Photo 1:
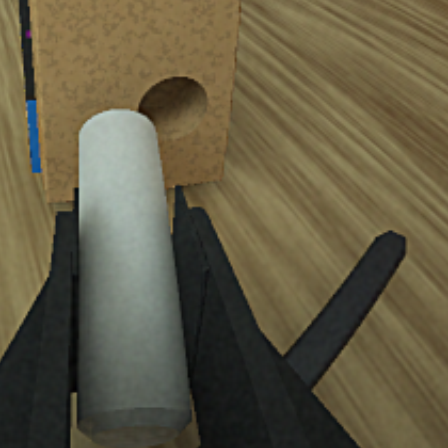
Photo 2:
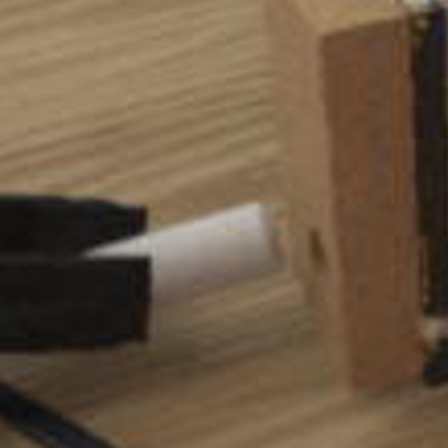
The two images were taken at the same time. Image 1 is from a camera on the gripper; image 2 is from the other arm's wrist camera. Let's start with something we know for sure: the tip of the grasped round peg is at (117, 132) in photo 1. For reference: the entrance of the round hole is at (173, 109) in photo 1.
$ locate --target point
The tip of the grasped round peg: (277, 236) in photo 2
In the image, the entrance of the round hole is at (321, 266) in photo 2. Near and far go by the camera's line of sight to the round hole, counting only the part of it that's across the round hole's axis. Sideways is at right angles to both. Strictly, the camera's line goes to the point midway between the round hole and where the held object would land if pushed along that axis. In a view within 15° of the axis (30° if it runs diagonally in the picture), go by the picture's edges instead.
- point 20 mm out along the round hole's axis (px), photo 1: (202, 162)
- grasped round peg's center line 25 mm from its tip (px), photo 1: (124, 227)
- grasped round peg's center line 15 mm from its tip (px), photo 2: (209, 256)
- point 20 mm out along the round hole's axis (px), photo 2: (225, 290)
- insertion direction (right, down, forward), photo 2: [0.96, -0.24, 0.16]
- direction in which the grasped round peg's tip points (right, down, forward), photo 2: [0.96, -0.28, -0.06]
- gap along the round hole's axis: 0.5 cm
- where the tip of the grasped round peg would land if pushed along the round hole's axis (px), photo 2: (302, 230)
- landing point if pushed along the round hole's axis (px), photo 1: (112, 118)
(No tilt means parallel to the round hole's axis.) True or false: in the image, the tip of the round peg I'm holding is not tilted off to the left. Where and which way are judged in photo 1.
True
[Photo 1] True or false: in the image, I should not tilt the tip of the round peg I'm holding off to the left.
False
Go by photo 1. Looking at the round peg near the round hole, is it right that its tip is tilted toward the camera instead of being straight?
Yes
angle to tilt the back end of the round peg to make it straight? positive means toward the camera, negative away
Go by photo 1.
+6°
